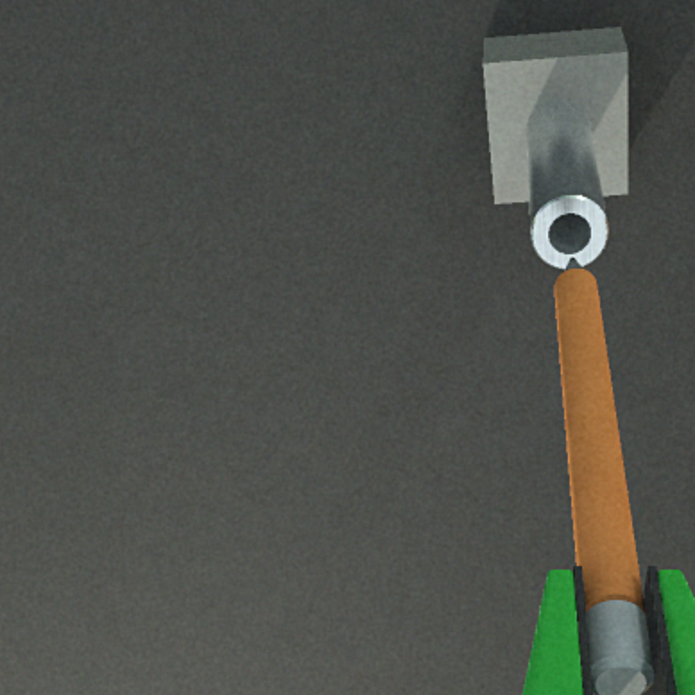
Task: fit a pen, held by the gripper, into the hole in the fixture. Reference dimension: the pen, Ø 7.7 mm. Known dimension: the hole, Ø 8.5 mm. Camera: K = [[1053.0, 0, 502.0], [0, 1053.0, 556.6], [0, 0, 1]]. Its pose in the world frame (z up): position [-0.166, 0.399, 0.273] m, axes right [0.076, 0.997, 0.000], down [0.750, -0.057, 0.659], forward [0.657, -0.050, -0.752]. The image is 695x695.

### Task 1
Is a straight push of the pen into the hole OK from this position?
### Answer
Yes. It's lined up and straight, so guide it straight in.
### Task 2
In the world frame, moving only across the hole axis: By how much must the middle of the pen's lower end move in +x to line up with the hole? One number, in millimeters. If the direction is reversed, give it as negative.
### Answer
-0.2
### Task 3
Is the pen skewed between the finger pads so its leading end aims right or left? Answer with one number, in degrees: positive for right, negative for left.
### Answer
-0.1
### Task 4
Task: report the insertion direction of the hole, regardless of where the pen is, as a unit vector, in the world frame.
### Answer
[0.00, 0.00, -1.00]
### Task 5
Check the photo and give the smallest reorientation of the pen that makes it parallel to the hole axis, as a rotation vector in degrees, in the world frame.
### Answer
[0, 0, 0]
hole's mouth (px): [569, 234]
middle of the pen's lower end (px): [572, 258]
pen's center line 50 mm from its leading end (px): [589, 405]
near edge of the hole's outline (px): [567, 213]
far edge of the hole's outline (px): [572, 254]
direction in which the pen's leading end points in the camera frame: [0.00, -0.66, 0.75]
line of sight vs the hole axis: 24.4 degrees
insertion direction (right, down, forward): [0.00, -0.66, 0.75]
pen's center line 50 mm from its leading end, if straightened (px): [588, 404]
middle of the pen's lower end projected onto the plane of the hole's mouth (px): [569, 235]
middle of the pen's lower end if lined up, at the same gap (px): [572, 257]
